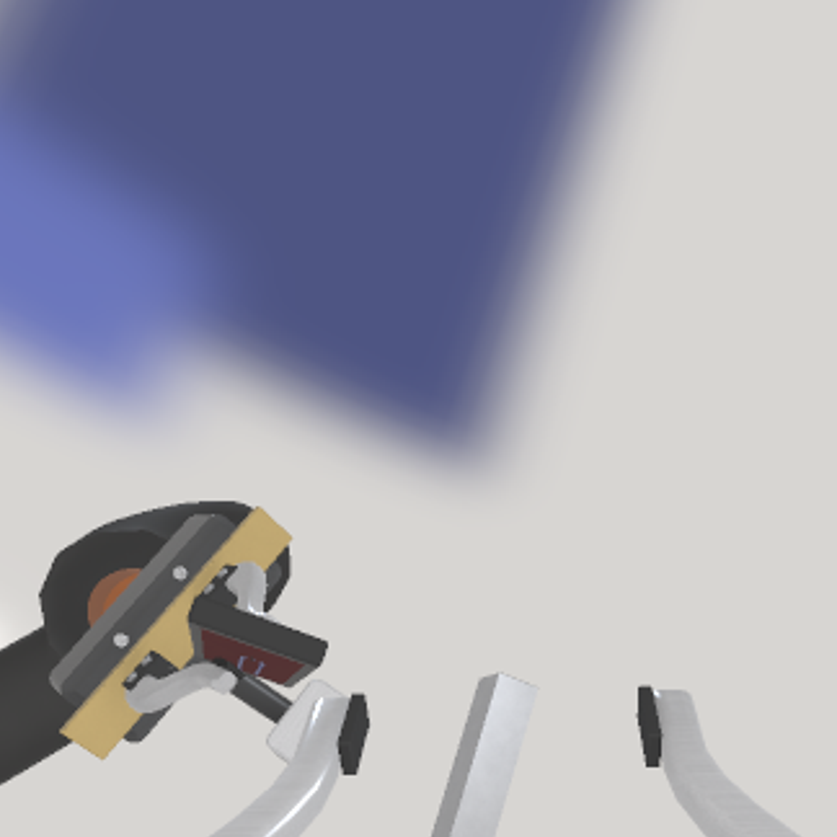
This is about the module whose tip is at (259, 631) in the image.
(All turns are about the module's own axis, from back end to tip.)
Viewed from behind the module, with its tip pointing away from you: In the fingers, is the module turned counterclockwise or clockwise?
clockwise
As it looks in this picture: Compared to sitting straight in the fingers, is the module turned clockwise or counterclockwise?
counterclockwise
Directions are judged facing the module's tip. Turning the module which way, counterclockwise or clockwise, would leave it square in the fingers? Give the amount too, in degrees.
19° clockwise
